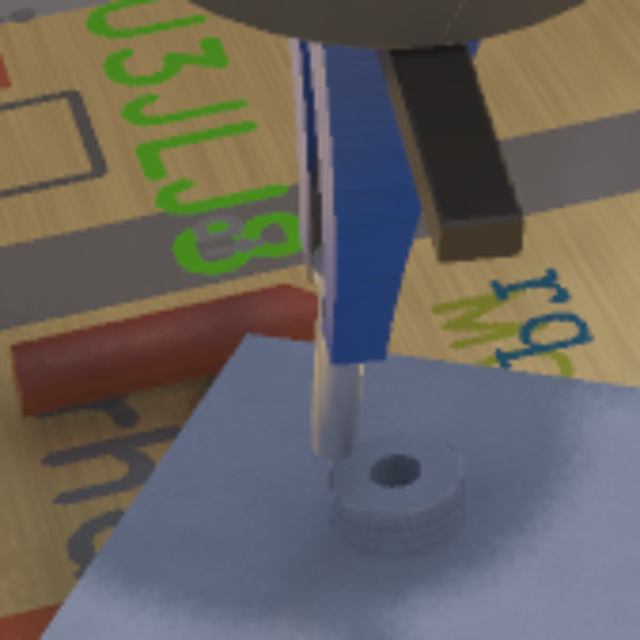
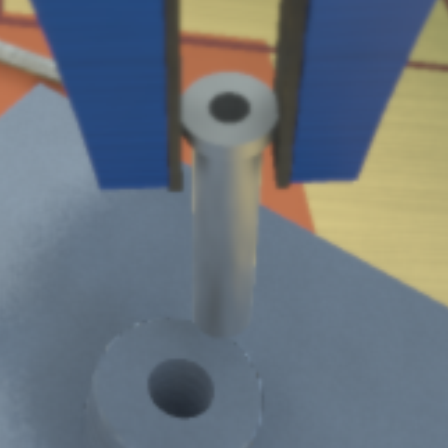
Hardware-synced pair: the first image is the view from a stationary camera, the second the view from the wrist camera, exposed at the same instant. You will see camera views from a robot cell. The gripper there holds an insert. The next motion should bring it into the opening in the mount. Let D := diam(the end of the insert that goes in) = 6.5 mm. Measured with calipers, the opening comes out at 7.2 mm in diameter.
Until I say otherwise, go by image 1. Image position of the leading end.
(333, 441)

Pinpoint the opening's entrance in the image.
(395, 471)

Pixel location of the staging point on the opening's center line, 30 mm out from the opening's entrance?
(376, 280)

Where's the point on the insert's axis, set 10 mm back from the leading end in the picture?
(337, 388)

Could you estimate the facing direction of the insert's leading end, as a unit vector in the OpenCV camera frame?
[-0.06, 0.84, 0.54]

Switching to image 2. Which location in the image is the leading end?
(222, 312)

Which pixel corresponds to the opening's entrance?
(181, 387)

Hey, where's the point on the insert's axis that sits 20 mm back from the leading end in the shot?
(226, 200)

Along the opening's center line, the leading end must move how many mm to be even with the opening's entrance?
4 mm

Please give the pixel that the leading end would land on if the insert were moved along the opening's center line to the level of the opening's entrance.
(214, 332)

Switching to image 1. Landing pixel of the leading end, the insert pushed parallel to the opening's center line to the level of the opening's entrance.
(336, 463)

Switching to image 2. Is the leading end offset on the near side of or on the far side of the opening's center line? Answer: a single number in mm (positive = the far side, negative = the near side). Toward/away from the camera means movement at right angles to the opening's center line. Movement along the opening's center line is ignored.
8

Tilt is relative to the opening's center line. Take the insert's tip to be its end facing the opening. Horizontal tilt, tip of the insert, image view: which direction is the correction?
Left

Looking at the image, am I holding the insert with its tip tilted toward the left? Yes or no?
No

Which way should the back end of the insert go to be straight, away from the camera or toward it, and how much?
Away from the camera, 10 degrees.

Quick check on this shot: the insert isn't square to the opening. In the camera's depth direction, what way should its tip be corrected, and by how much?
Toward the camera, 10°

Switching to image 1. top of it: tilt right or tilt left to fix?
left

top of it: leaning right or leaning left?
right

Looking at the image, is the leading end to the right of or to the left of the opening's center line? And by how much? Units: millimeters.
Left, 8 mm

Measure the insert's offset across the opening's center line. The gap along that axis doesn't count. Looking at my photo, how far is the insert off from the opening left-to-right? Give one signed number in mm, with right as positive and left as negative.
-8 mm
